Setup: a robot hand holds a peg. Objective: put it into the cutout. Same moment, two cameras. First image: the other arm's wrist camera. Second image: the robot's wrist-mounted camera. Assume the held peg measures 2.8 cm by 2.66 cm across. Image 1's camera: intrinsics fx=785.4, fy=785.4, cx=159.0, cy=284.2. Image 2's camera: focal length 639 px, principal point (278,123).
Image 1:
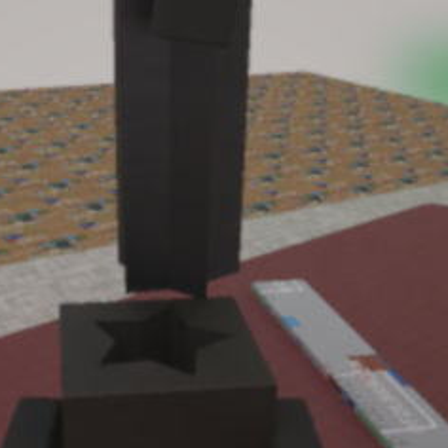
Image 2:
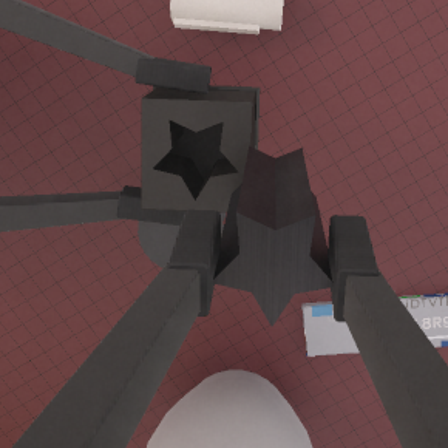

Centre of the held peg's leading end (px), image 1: (174,275)
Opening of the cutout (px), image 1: (158,339)
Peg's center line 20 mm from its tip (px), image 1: (175,188)
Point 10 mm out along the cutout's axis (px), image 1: (158,292)
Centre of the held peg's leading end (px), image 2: (274,182)
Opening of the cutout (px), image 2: (195,156)
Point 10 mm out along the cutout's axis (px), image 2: (191,164)
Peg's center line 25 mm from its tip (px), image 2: (274,204)
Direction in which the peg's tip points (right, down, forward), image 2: [-0.01, -0.17, 0.98]
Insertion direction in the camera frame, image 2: [0.01, -0.18, 0.98]
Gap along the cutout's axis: 1.6 mm
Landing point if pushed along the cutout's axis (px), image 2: (274,180)
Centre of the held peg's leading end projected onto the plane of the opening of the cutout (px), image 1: (174,281)
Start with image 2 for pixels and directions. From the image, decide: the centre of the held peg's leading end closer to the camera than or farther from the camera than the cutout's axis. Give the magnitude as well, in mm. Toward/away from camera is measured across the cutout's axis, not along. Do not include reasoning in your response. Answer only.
0.4 mm farther
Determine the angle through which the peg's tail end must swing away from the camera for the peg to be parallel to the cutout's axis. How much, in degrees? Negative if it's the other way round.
1
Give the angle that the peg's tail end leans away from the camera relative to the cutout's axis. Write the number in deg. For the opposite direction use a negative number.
-1
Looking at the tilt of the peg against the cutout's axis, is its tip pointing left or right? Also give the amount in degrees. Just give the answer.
1 deg left
